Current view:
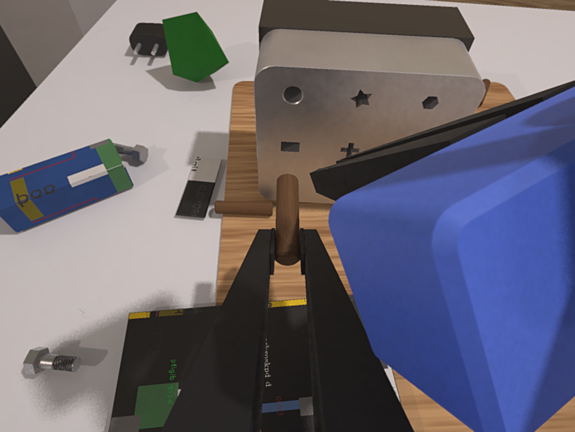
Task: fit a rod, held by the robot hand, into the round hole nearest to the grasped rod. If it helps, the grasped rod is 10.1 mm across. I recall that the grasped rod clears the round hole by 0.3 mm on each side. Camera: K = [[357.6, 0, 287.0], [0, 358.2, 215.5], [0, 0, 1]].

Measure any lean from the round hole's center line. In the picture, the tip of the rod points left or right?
left

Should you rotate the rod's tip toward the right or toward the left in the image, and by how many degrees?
Toward the right, 2°

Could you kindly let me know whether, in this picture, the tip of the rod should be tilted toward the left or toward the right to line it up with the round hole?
The tip should be tilted toward the right.

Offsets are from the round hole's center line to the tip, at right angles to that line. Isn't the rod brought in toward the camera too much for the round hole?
No

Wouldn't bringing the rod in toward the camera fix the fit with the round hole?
Yes

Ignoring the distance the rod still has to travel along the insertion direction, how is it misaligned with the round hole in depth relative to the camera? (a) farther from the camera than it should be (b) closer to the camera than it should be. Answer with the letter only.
a
